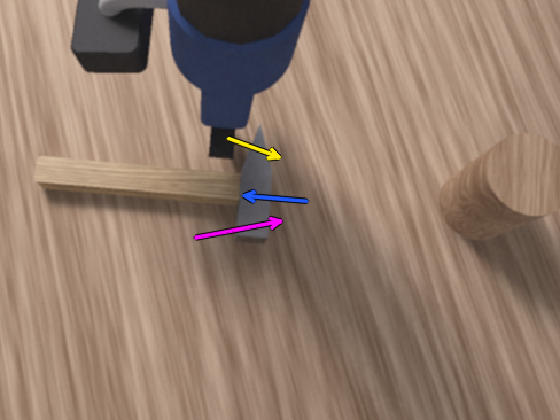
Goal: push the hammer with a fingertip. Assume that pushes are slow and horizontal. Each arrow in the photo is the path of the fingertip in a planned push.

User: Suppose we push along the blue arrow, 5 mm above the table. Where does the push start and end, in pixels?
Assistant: From (306, 201) to (244, 195)

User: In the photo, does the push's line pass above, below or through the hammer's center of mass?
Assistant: Through it

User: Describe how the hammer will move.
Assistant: It slides along with almost no turn.
